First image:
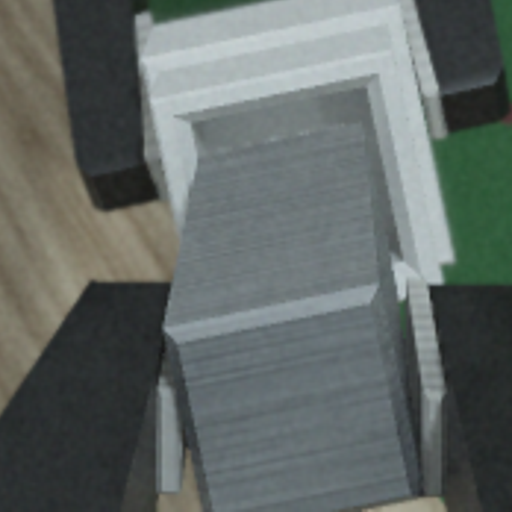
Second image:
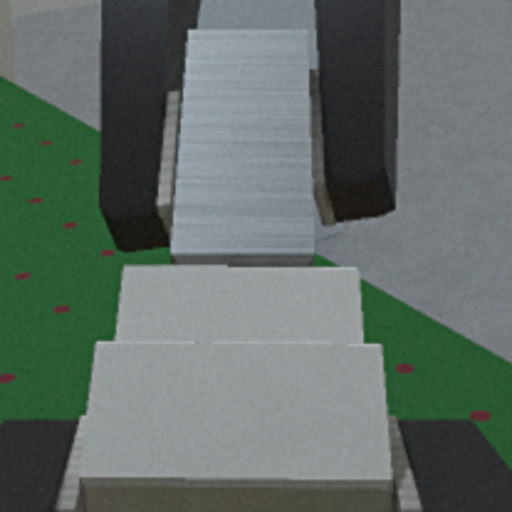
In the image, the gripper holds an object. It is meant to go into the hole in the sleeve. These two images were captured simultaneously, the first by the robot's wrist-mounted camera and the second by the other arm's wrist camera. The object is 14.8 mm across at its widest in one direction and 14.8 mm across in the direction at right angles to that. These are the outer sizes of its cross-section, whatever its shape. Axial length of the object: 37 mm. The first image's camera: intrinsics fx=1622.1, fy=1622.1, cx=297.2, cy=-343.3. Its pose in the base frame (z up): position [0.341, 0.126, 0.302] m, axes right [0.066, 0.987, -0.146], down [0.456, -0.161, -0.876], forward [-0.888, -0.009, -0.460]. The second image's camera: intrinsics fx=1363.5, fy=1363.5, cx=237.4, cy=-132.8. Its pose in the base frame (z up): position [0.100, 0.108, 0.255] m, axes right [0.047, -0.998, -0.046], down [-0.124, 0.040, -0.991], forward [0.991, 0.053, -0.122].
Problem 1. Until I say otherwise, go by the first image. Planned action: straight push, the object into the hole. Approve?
Yes. It's lined up and straight, so slide it straight in.
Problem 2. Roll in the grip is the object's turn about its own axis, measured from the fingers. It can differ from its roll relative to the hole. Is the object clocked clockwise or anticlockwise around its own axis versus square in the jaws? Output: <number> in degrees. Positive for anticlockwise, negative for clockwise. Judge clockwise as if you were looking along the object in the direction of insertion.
12
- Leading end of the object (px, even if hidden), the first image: (297, 217)
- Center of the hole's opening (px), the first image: (296, 197)
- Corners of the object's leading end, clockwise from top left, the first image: (210, 160), (354, 130), (384, 273), (241, 303)
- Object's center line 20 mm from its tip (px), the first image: (295, 311)
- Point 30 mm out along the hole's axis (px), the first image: (294, 341)
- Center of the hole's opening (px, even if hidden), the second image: (242, 339)
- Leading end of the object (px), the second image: (243, 307)
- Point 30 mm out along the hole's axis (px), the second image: (247, 129)
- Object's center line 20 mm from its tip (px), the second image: (246, 167)
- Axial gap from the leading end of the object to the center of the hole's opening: 4 mm
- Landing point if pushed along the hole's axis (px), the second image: (242, 341)
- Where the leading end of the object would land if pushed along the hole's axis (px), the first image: (297, 200)
